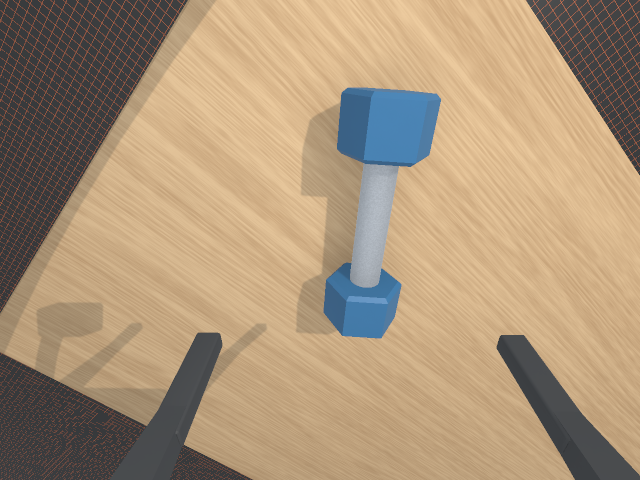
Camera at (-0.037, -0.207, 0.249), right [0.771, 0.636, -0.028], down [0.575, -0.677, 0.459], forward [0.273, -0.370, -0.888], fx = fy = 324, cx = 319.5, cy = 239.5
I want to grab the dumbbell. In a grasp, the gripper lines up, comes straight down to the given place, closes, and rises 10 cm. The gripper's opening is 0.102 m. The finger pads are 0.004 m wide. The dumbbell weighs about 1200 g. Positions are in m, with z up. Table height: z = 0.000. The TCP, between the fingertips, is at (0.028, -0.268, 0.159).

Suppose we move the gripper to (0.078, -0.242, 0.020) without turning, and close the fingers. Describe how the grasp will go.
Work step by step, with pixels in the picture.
Open fingertips: (348, 220) and (482, 219)
Their height above the table: 0.020 m
Way in: clear.
The fingers overlap it by 0.019 m from their tips.
Width at the pads: 0.023 m
Once gripped, the pads press on it head-on.
Weight: about 1200 g
Center of mass: (372, 223), 0.001 m horizontally from the middle of where it's gripped
The pads can hold that.
Answer: It's held firmly, and lifts cleanly.

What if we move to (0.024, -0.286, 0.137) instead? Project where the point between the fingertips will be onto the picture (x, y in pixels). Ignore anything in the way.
(319, 323)

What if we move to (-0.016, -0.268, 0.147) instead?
(266, 257)

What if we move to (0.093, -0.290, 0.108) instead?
(406, 352)

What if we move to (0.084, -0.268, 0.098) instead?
(420, 310)
